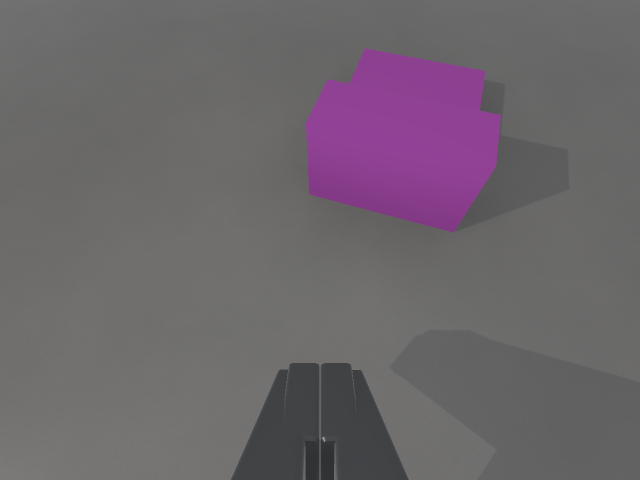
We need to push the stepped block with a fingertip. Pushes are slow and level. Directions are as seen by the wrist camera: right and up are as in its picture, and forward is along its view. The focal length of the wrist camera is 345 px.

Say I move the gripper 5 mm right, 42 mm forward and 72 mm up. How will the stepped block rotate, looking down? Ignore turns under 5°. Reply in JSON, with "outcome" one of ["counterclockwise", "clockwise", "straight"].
{"outcome": "clockwise"}

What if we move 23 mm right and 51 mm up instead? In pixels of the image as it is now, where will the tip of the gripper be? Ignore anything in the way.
[423, 160]

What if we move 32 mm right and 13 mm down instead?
[462, 439]
